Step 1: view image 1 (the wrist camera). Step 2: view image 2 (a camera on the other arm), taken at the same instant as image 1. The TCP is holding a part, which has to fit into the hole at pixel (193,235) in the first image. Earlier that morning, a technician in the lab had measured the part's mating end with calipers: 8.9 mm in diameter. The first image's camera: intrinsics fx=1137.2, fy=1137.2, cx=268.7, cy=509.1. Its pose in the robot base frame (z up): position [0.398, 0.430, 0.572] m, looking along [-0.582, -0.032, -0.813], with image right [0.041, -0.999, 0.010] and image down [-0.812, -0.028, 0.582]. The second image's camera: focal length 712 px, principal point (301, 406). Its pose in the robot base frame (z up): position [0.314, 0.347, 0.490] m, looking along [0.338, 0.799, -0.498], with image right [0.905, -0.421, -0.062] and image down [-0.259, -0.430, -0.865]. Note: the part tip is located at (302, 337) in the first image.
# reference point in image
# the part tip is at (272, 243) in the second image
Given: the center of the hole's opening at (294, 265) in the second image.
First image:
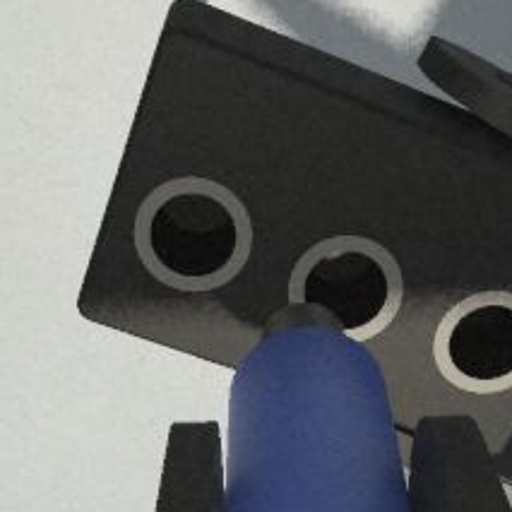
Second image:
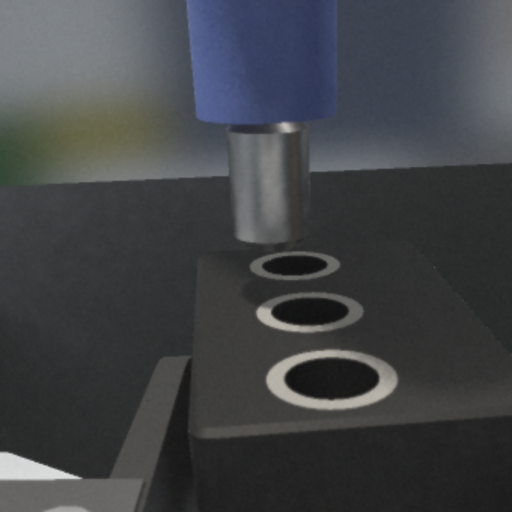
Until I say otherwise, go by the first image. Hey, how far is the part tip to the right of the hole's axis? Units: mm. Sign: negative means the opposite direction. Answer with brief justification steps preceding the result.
Tip at (302, 337), hole at (193, 235)
Gap along the axis ≈ 7.1 mm
Pushed straight in, it lands at (300, 309)
Its miss has a component of 107.7 px to the right
Scale that way ≈ 9.3 px/mm
Offset = 107.7 / 9.3 = 11.6 mm
So: 11.6

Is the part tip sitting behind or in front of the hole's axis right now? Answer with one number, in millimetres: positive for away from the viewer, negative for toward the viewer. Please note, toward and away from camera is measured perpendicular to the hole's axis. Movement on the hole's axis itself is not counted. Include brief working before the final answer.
The first image: tip at (302, 337), hole at (193, 235)
The second image: tip at (272, 243), hole at (294, 265)
Let g be the gap along the axis, d the offset away from the first image's camera, and s the offset to the right in the first image
s ≈ 11.6 mm
In the first image it looks 8.6 mm out along the axis: 0.34 g + 0.93 d - 0.13 s = 8.6
In the second image it looks 2.5 mm out along the axis: 0.95 g - 0.13 d - 0.28 s = 2.5
Solving: g = 7.2 mm, d = 8.2 mm
So: 8.2
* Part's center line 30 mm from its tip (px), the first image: (315, 491)
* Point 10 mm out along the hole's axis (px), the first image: (188, 271)
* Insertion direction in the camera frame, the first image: [-0.01, -0.55, 0.84]
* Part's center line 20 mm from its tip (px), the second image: (263, 51)
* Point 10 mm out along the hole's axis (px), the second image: (292, 191)
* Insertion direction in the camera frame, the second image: [0.02, 0.87, 0.48]
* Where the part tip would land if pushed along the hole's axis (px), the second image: (275, 301)
